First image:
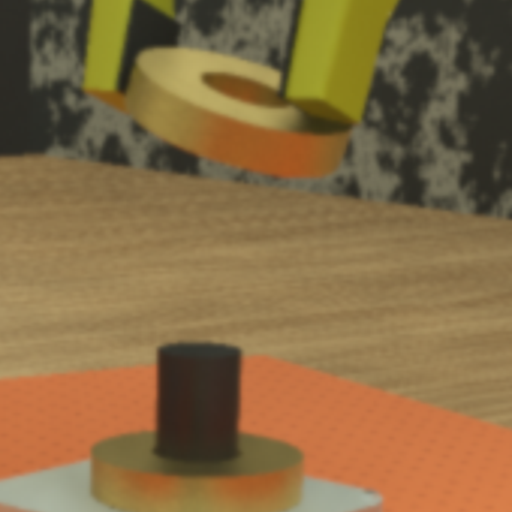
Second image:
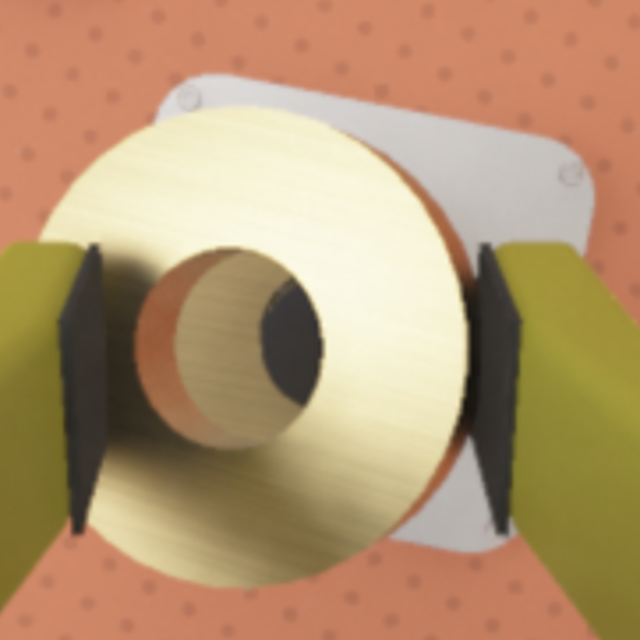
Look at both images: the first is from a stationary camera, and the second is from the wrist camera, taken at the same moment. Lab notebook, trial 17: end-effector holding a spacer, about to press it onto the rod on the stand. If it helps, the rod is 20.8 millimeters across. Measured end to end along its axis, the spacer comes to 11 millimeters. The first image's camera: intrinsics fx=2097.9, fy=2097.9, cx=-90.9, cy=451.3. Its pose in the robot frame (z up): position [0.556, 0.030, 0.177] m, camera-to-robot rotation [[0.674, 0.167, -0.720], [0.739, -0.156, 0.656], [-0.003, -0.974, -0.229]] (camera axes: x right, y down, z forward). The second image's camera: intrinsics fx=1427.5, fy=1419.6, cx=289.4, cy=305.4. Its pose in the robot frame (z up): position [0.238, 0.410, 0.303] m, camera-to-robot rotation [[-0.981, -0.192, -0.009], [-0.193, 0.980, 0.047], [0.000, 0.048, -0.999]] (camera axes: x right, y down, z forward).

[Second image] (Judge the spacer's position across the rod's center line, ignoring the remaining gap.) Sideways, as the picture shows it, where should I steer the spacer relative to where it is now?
Further right

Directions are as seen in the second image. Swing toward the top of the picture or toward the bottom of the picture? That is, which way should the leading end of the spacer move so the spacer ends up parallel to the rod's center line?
Up

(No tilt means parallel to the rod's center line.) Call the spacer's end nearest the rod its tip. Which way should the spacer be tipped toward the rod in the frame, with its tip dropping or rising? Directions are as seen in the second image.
rising

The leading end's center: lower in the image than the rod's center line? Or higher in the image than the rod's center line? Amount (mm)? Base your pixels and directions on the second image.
Higher, 4.0 mm
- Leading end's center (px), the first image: (231, 132)
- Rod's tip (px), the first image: (199, 349)
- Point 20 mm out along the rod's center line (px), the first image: (202, 268)
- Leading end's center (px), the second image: (262, 345)
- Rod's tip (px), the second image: (328, 345)
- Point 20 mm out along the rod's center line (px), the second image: (332, 355)
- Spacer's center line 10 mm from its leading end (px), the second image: (230, 347)
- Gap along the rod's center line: 53.6 mm
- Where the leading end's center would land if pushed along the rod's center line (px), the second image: (269, 318)
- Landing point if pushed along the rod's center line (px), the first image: (224, 355)

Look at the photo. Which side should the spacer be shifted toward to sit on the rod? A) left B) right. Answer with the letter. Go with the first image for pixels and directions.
A
